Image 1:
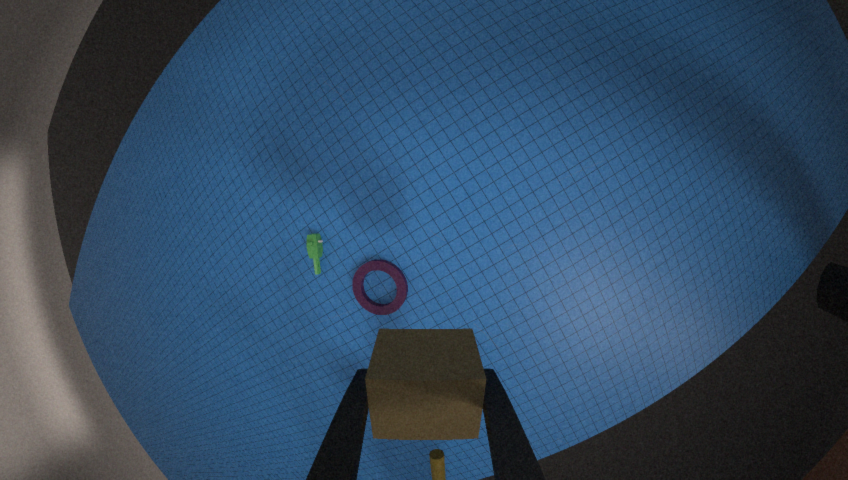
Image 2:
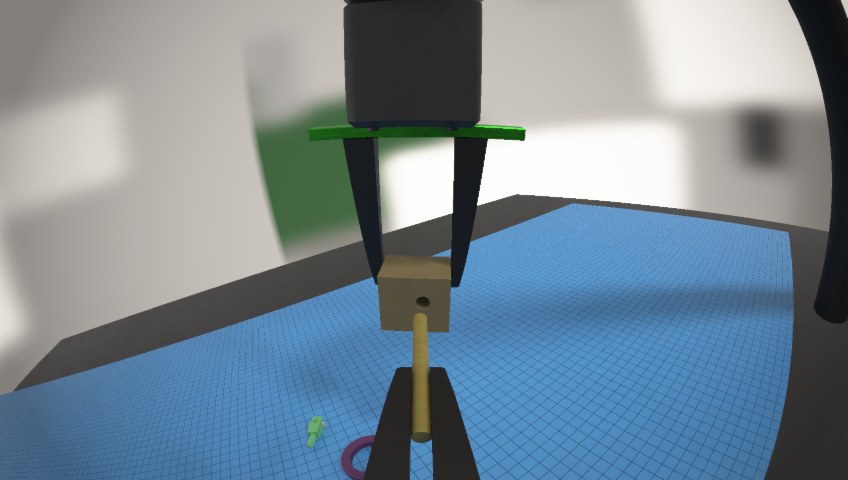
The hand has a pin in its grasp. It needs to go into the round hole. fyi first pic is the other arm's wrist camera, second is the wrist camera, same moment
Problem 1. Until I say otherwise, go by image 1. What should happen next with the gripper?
Swing the pin's tail end 4° to the left, pivoting on its leading end. Shift the pin 4.4 mm away from the viewer. Then guide it straight in.
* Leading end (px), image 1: (436, 454)
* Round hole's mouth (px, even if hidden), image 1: (437, 413)
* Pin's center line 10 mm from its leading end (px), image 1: (437, 467)
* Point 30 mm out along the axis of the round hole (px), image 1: (435, 458)
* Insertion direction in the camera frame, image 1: [0.00, -0.98, -0.21]
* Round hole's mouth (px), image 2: (422, 302)
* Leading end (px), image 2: (420, 318)
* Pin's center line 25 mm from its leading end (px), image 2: (420, 354)
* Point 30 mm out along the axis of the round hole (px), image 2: (418, 337)
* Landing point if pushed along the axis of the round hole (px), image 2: (422, 295)
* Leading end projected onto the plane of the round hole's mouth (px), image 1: (437, 421)

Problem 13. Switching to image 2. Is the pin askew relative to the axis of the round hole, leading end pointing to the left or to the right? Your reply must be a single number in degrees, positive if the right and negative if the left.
-4
